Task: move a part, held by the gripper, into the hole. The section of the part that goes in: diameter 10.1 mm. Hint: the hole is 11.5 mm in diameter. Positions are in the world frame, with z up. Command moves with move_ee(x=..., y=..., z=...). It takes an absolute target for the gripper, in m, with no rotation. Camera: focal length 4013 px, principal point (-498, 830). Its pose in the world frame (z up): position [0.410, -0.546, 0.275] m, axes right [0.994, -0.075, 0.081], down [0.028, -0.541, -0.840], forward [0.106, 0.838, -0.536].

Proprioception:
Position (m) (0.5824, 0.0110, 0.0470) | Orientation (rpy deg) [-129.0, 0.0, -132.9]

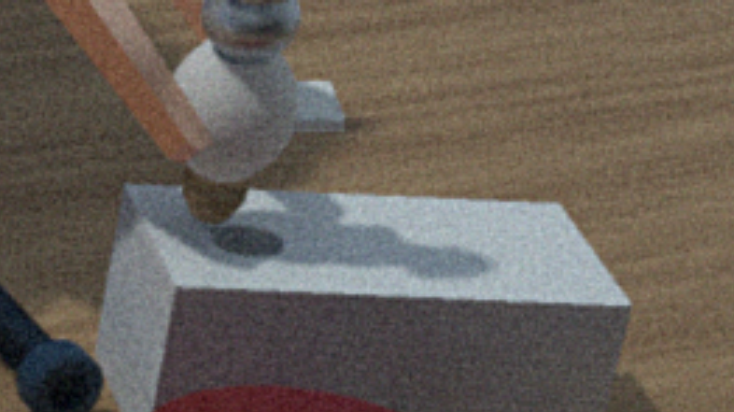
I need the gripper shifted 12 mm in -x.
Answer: move_ee(x=0.5704, y=0.0110, z=0.0470)
